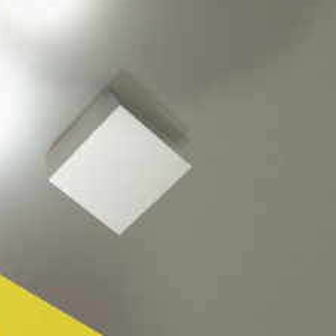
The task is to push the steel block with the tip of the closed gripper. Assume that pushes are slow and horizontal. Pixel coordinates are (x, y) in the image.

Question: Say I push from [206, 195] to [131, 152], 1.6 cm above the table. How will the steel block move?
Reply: It slides, and turns counterclockwise by about 30° (seen from above).
